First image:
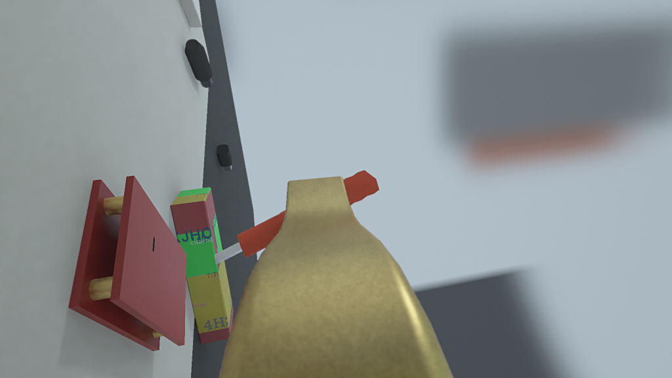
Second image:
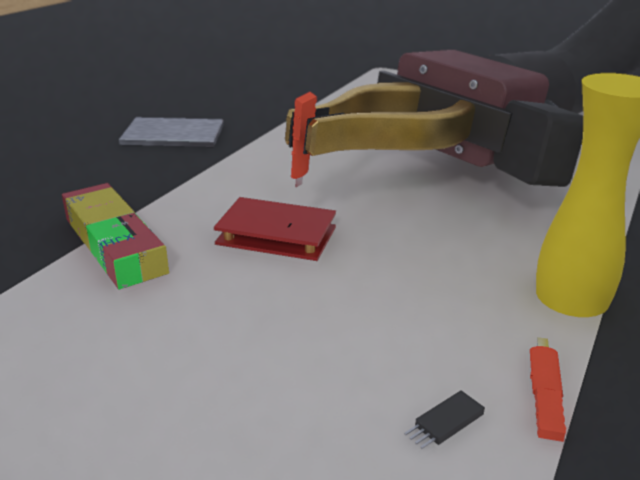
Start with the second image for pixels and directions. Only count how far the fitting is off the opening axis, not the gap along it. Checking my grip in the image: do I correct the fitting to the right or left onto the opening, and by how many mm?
Left, 4.6 mm

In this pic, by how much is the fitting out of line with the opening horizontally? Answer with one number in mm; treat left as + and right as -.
-4.6 mm

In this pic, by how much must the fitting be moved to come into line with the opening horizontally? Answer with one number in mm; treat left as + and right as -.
+4.6 mm

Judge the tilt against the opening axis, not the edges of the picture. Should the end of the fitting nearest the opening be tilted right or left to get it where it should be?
right

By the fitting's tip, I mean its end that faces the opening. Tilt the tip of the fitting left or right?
Right

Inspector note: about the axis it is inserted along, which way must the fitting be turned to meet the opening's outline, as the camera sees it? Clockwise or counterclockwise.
counterclockwise

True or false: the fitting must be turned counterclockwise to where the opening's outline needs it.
True

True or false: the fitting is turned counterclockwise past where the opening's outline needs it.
False

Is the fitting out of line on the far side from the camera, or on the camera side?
On the far side from the camera, 7.9 mm.

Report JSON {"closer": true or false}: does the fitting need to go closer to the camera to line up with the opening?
{"closer": true}

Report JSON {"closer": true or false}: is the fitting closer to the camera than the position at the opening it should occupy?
{"closer": false}

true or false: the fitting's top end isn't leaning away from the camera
true
